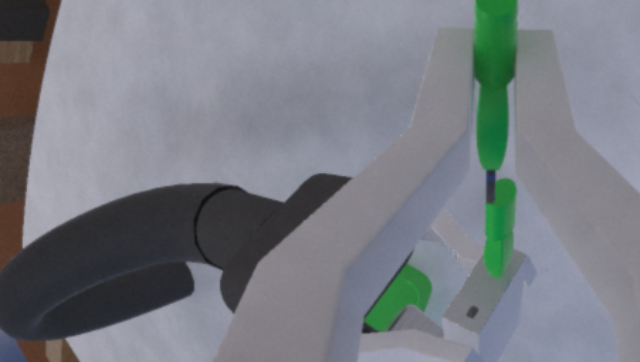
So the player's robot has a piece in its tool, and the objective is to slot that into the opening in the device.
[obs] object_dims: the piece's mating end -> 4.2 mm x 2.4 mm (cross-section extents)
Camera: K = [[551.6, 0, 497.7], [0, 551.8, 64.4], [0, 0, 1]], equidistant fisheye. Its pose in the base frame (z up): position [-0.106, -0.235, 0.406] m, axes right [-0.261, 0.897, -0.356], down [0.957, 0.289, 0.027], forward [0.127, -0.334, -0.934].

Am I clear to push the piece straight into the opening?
No. Twist the piece 27° clockwise, as seen from its back end. Move the piece 5.6 mm left and 4.9 mm toward the camera. Then push it straight in.
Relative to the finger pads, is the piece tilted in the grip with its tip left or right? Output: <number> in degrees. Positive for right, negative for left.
0
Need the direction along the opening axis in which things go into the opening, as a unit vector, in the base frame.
[0.83, 0.00, -0.55]
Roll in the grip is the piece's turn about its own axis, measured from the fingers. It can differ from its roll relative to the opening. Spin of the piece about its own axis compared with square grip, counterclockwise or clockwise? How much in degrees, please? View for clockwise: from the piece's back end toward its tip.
Can't tell exactly from this view: somewhere between 11° clockwise and 20° counterclockwise. A closer look or another angle would help.
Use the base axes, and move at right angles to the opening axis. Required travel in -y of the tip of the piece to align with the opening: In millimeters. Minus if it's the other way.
2.7
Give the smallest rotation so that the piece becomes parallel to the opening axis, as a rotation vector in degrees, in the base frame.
[0, -1, 1]
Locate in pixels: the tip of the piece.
[490, 197]
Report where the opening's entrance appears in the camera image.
[472, 311]
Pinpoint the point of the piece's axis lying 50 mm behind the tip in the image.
[495, 46]
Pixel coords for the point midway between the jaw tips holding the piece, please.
[494, 51]
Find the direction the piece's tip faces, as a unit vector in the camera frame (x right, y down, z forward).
[-0.03, 0.77, 0.63]
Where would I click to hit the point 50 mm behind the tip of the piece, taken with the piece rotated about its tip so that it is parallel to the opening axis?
[493, 44]
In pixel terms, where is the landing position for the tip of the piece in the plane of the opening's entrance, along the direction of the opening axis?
[488, 299]
